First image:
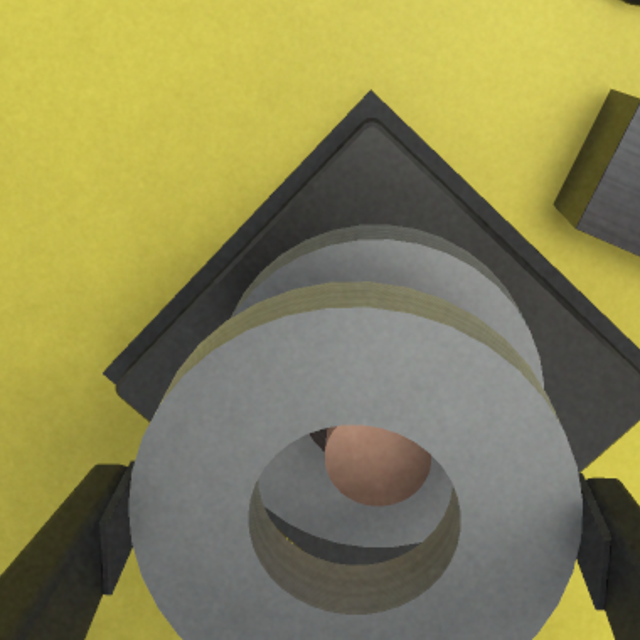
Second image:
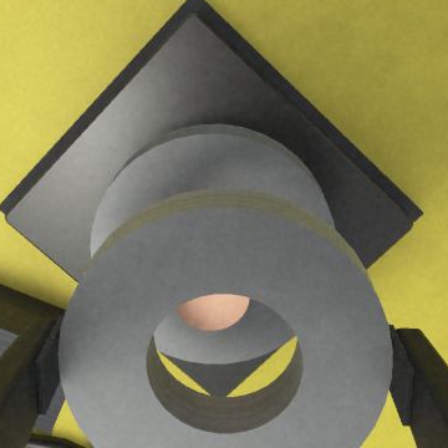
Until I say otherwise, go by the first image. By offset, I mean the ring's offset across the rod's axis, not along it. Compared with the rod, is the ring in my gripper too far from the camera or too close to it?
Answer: It's too close to the camera.

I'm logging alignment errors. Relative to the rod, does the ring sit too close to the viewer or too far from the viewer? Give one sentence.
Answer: It sits too close to the viewer.

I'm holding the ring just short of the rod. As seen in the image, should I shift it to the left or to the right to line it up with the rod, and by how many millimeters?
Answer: To the right, 3.6 mm
